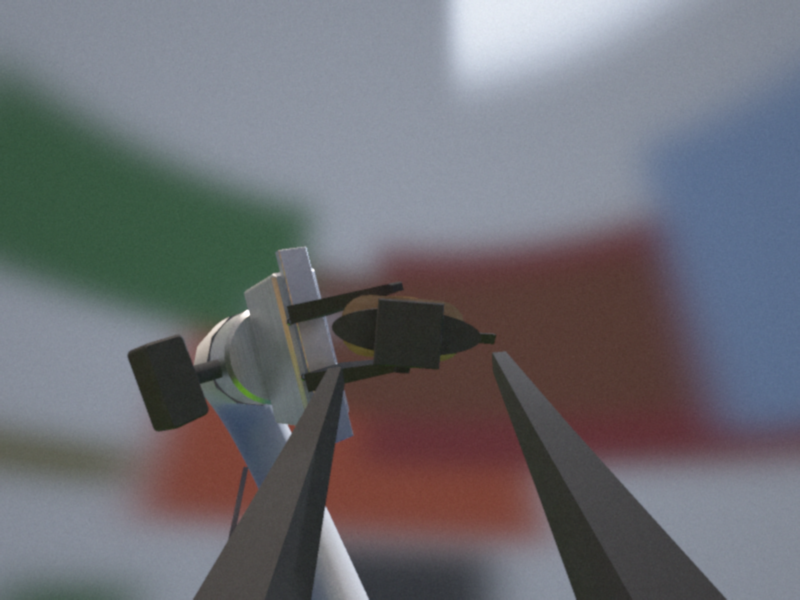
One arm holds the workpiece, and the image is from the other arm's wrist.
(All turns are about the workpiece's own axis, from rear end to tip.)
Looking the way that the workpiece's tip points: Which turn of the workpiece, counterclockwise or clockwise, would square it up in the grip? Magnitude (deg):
Clockwise, 19°

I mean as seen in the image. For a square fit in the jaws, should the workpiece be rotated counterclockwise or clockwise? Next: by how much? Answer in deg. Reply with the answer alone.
Counterclockwise, 19°

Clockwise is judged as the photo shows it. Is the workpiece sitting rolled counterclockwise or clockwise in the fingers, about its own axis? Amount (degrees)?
Clockwise, 19°
